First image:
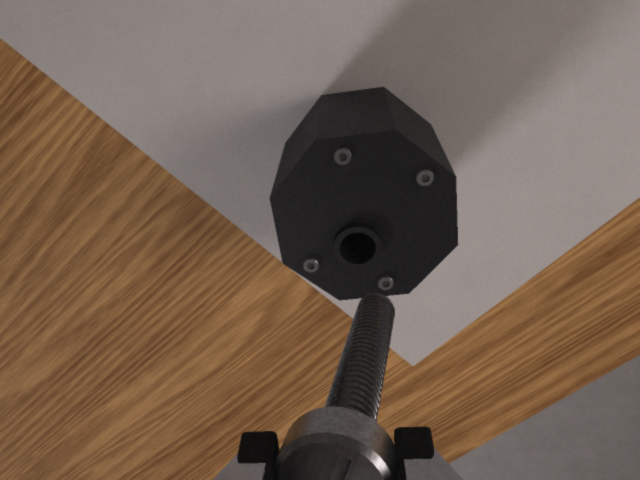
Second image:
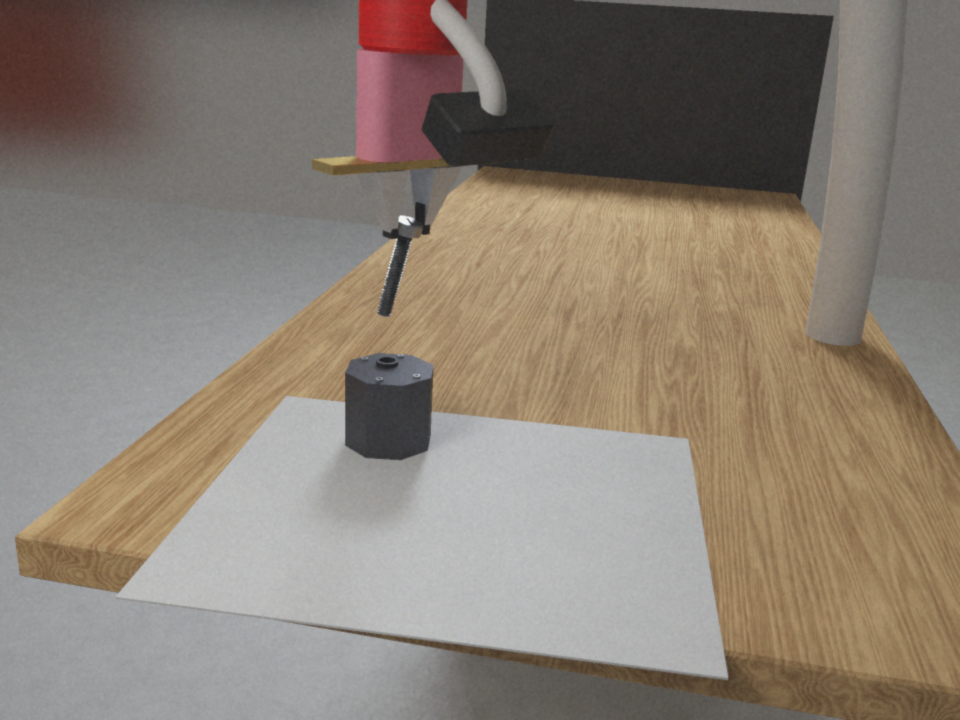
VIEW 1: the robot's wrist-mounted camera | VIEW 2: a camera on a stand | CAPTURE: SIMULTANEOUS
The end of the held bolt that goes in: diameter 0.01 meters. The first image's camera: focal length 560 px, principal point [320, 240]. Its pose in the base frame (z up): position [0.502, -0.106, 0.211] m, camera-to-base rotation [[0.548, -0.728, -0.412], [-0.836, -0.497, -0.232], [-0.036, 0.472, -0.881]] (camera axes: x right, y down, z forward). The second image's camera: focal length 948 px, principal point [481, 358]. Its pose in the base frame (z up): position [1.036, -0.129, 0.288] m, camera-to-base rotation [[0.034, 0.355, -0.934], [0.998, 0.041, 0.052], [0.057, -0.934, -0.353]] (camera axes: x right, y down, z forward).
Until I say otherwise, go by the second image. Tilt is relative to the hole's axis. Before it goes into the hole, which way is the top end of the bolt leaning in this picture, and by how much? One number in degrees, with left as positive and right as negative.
-13°
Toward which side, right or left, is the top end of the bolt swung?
right
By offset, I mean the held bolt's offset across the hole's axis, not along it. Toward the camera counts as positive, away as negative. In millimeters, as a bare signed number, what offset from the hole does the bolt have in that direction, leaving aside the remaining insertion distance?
2.5
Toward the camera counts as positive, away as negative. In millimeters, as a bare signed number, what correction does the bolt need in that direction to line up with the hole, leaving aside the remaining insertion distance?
-2.5
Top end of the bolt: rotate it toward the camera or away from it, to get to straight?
Away
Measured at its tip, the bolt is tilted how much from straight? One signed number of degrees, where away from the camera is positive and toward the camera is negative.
+4°
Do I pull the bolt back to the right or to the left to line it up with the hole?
right
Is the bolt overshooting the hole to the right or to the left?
left
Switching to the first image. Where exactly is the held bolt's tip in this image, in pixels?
[376, 309]
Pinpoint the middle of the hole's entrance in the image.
[357, 248]
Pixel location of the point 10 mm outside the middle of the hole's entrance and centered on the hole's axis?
[358, 264]
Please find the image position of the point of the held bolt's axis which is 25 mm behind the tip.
[364, 356]
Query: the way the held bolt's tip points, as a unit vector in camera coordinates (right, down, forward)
[0.20, -0.30, 0.93]
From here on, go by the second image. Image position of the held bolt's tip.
[383, 314]
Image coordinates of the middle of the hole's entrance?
[387, 360]
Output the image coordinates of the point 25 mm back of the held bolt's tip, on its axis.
[393, 279]
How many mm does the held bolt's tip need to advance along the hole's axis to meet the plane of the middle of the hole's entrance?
33.4 mm
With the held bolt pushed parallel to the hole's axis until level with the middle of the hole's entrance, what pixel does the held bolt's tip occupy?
[382, 361]
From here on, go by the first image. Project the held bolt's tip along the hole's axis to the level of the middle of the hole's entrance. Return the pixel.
[370, 247]
